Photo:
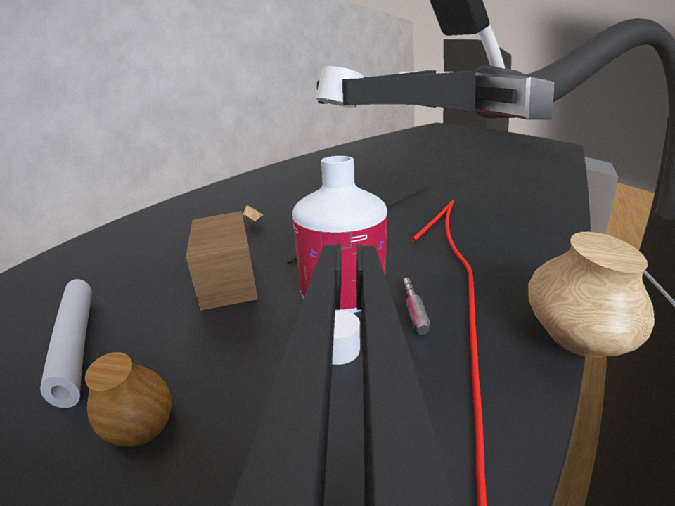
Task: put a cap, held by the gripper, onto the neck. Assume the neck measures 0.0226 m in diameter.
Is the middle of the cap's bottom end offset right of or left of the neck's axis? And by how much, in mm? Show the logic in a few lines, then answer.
Bottom at (335, 103), neck at (337, 159)
Gap along the axis ≈ 39.3 mm
Pushed straight on, it lands at (338, 159)
Its miss has a component of 0.9 px right
Scale that way ≈ 1.44 px/mm
Offset = 0.9 / 1.44 = 0.6 mm
=> right, 0.6 mm

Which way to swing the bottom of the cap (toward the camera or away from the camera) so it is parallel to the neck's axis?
away

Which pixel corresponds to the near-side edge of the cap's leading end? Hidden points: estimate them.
(336, 100)

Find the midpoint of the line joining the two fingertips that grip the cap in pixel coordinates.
(331, 92)

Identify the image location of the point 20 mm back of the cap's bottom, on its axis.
(342, 75)

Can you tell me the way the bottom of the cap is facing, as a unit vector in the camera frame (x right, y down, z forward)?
[-0.22, 0.93, 0.31]
